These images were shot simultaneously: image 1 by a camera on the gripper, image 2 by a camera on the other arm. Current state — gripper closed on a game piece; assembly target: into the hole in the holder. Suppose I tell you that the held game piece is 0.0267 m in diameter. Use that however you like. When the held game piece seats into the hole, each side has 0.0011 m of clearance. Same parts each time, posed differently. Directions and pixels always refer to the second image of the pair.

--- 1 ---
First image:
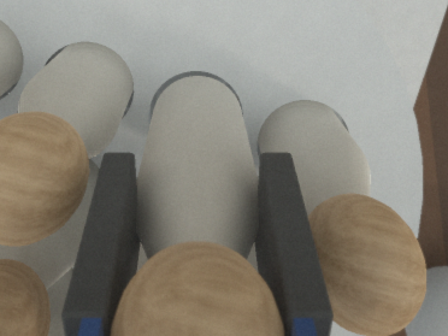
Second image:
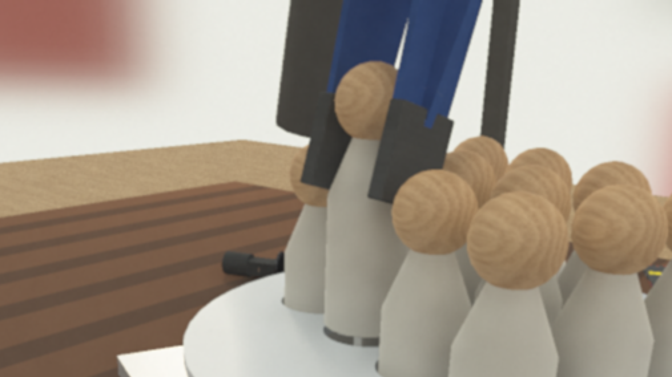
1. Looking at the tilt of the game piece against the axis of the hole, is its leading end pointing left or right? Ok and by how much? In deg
0°
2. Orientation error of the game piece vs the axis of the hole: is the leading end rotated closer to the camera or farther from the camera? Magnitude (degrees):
0°
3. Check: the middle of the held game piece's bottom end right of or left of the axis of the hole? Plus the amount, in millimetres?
left, 0.8 mm
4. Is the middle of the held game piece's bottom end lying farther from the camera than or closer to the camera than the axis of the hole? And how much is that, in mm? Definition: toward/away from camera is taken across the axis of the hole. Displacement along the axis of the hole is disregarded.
closer, 0.1 mm
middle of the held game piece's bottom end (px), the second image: (363, 324)
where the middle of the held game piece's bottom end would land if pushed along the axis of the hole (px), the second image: (363, 331)

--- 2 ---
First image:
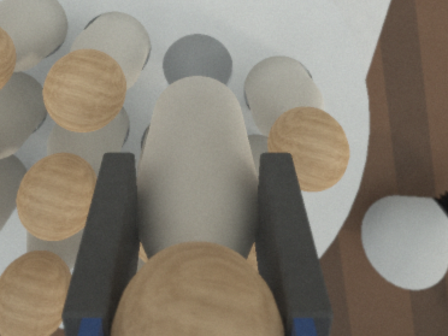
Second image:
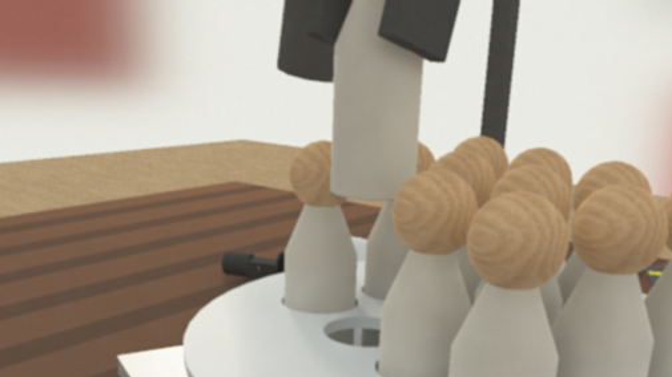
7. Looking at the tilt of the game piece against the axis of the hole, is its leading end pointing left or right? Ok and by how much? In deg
0°
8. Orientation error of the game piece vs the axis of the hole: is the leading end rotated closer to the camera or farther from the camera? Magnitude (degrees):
0°
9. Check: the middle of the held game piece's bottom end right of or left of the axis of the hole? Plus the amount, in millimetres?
0.0 mm
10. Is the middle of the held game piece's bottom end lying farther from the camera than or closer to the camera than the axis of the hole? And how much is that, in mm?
0.0 mm
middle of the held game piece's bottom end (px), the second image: (372, 192)
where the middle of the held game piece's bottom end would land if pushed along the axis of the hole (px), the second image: (365, 331)

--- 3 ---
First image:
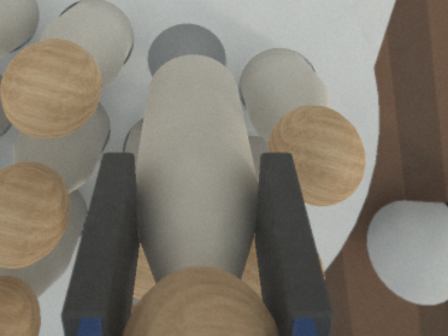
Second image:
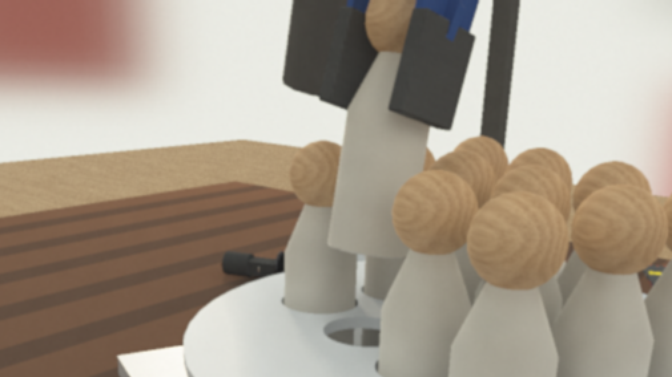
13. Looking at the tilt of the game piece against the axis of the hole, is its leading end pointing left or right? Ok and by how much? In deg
left, 6°
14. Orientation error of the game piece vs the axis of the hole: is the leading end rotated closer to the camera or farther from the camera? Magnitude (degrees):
closer, 7°
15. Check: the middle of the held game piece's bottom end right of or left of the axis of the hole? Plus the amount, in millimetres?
left, 0.6 mm
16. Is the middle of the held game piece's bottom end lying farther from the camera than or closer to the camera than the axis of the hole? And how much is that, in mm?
farther, 2.0 mm
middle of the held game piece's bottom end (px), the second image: (367, 250)
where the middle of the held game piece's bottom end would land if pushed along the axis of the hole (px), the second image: (363, 328)

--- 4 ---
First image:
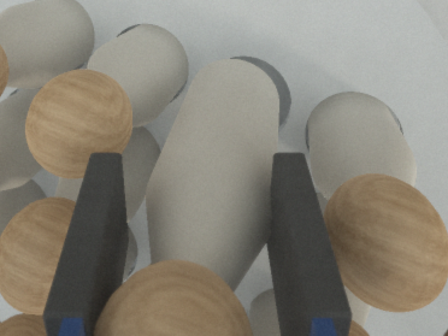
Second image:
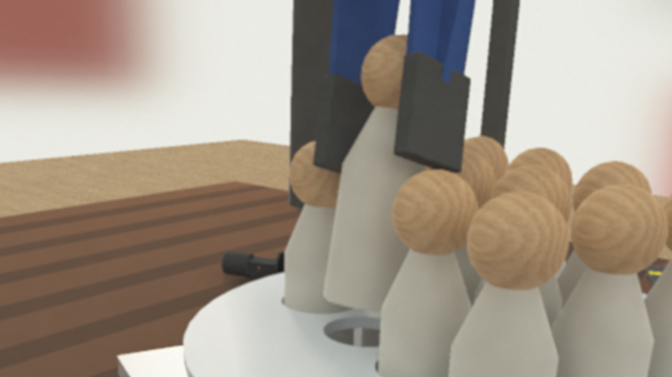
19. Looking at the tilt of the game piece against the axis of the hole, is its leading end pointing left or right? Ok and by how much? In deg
left, 6°
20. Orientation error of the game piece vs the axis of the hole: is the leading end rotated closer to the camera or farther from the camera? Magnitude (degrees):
closer, 8°
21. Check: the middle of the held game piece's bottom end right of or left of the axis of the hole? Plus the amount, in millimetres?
left, 1.2 mm
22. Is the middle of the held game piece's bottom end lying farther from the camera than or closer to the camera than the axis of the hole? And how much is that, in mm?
closer, 4.6 mm
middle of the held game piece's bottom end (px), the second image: (363, 302)
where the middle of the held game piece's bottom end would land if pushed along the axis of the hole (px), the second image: (361, 335)

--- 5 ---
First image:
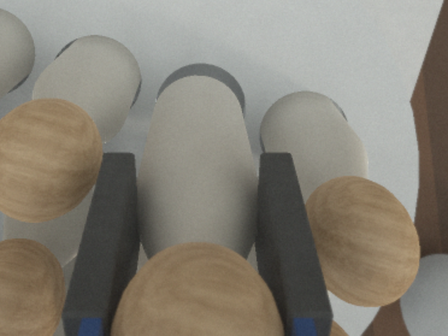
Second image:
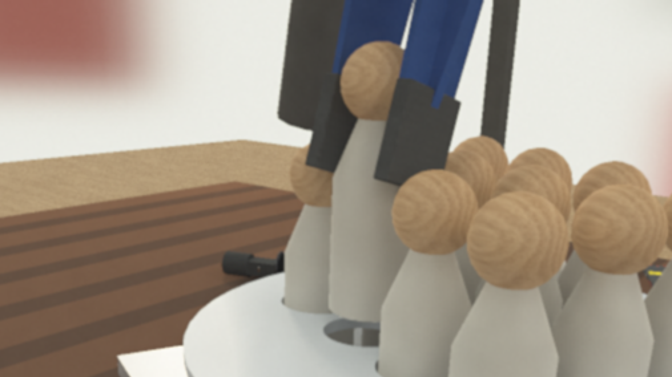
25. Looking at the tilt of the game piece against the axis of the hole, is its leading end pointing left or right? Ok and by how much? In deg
0°
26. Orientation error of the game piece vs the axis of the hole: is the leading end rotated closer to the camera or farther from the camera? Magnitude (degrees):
0°
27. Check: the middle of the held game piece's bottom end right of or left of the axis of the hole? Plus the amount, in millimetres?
right, 0.6 mm
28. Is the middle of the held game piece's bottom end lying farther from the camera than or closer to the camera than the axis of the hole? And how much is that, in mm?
closer, 0.8 mm
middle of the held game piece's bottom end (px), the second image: (368, 309)
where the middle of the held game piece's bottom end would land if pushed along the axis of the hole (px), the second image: (367, 332)

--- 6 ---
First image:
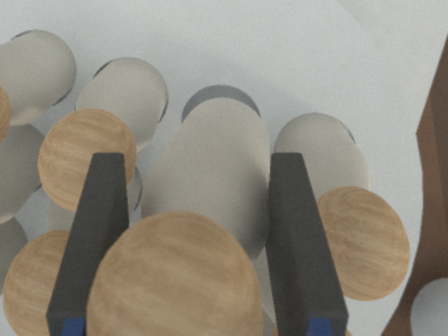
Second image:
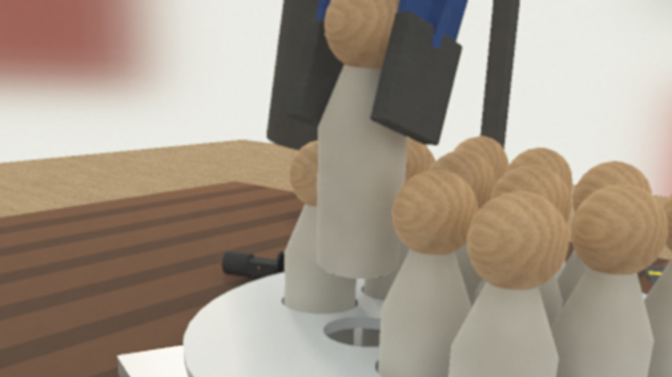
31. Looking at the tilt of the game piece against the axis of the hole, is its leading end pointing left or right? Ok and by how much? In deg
0°
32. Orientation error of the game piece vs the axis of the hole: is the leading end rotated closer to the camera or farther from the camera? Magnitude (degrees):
farther, 8°
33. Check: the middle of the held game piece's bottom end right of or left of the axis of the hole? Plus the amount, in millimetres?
left, 3.7 mm
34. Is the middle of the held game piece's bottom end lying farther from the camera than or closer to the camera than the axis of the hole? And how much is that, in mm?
closer, 2.4 mm
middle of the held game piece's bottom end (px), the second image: (357, 261)
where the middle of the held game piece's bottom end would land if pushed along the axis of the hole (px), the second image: (354, 333)
